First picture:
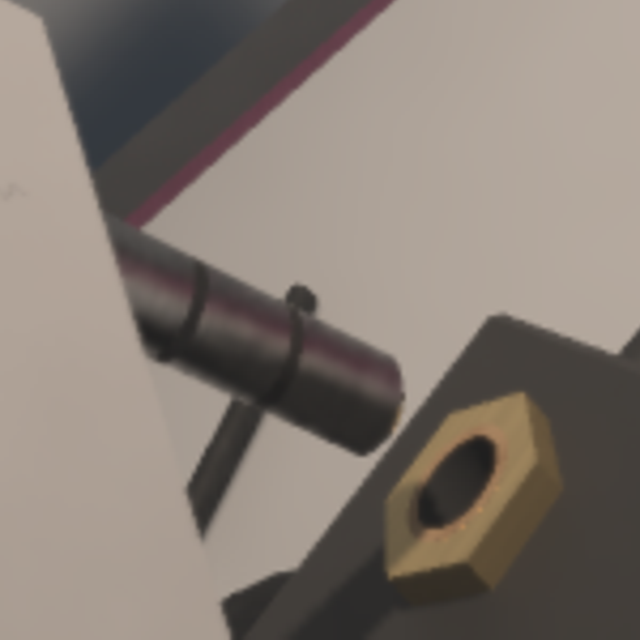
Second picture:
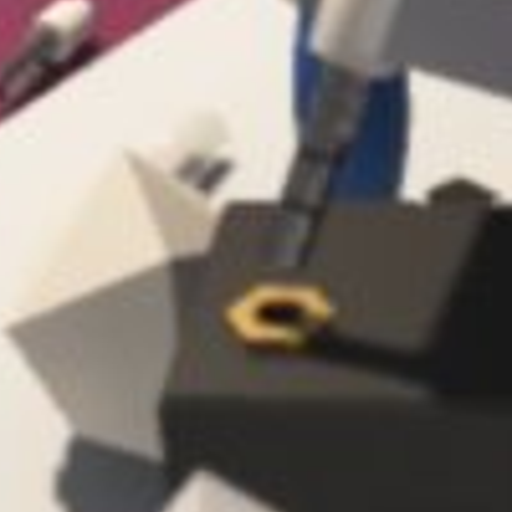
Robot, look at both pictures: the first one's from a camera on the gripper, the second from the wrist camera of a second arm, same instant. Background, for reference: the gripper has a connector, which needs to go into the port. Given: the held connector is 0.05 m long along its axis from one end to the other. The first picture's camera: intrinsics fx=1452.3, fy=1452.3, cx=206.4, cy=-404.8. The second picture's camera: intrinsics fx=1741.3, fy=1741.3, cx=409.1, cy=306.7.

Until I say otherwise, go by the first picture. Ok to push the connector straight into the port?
No. Tilt the connector's tail end 19 deg right and 13 deg to the far side, pivoting on its tip. Shift the connector 0.6 mm to the far side. Then push it straight in.
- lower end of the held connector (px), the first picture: (382, 408)
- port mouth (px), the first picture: (457, 482)
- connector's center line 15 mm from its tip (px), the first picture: (198, 319)
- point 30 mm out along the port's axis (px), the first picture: (155, 141)
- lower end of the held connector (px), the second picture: (280, 264)
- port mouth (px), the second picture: (279, 312)
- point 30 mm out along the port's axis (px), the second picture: (263, 110)
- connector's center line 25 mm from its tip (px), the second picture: (340, 92)
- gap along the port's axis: 7.2 mm
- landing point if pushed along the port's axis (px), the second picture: (284, 310)
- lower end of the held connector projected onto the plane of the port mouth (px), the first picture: (456, 491)
